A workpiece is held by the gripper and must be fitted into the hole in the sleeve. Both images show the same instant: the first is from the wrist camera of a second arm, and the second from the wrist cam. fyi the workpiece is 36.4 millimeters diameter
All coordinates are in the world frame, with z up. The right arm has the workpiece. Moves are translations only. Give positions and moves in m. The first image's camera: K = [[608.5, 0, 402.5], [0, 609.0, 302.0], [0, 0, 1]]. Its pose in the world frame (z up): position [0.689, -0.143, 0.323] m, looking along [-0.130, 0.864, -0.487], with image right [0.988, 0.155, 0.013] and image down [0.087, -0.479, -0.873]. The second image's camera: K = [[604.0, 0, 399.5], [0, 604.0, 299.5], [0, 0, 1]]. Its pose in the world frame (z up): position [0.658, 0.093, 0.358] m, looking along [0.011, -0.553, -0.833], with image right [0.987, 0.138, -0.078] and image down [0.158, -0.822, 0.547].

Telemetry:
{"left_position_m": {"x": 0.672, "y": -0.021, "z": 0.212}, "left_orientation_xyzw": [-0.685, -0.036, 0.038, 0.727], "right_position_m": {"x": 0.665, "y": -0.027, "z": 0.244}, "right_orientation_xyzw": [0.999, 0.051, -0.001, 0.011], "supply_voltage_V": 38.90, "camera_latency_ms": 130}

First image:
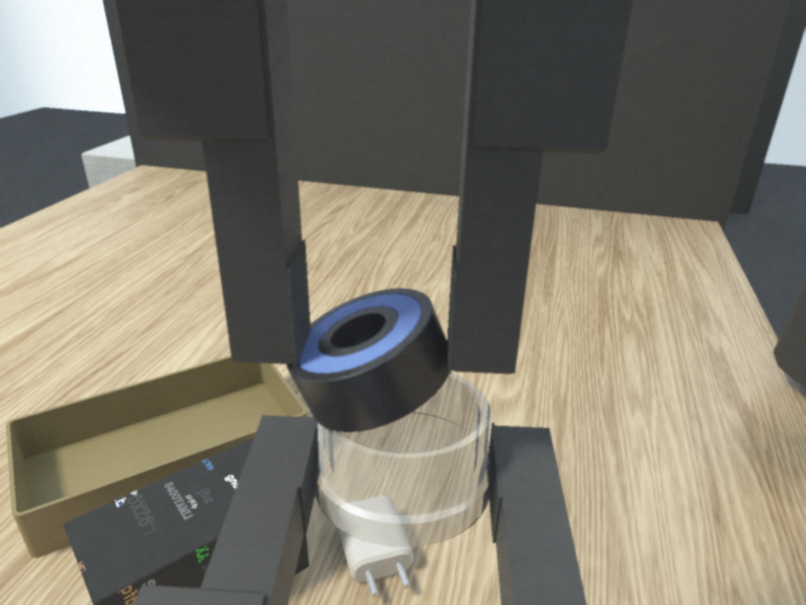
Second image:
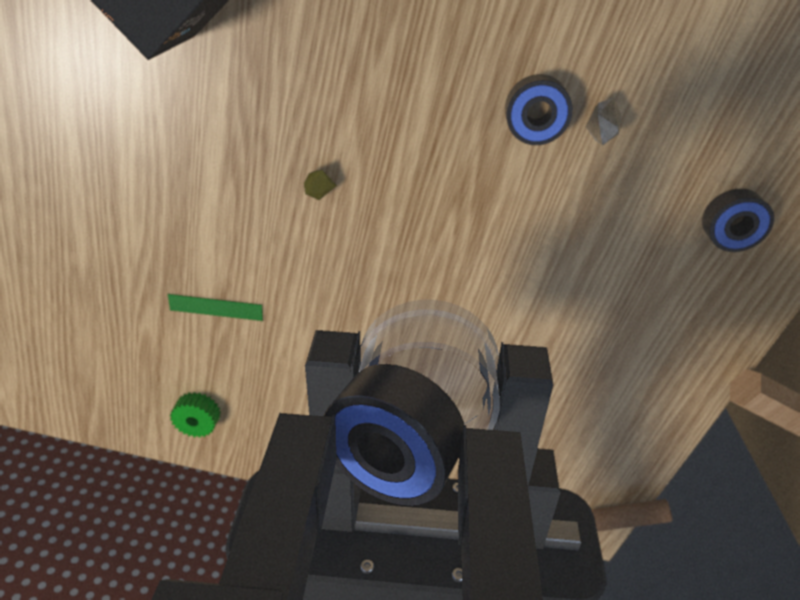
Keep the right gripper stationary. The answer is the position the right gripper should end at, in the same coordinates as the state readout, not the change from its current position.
{"x": 0.665, "y": -0.027, "z": 0.244}

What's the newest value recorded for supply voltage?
38.90 V

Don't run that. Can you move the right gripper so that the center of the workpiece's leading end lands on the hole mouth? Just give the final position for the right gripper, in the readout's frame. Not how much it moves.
{"x": 0.671, "y": -0.027, "z": 0.237}
